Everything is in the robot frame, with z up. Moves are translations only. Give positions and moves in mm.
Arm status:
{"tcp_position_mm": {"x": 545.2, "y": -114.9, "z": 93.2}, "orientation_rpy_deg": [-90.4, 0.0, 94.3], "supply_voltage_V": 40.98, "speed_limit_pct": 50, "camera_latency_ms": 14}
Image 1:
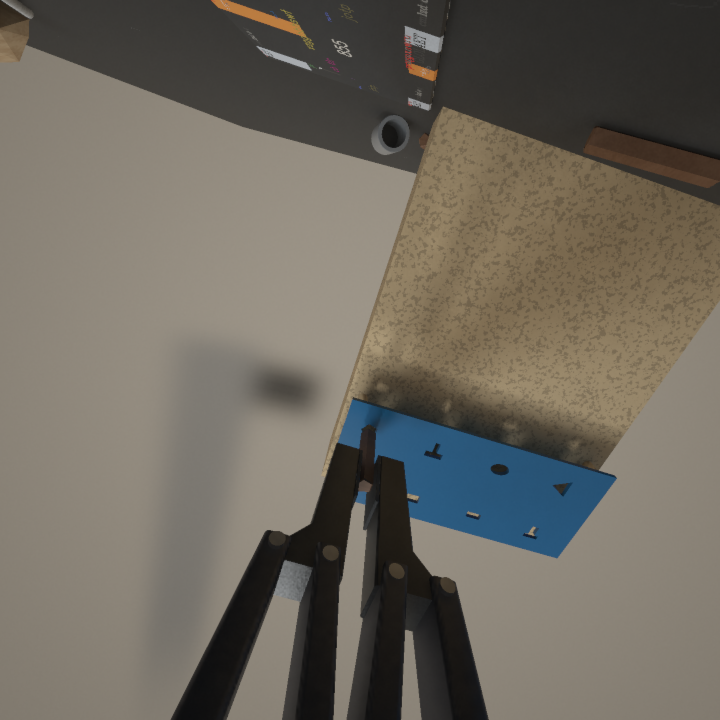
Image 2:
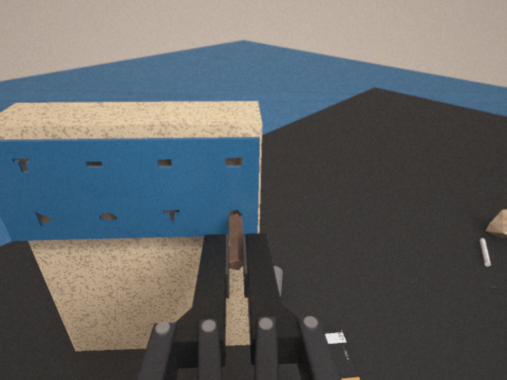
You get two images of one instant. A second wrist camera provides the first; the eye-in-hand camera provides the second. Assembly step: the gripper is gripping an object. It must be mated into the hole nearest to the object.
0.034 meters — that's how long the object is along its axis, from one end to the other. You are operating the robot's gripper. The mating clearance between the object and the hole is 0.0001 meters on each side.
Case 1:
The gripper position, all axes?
{"x": 545.2, "y": -114.9, "z": 93.2}
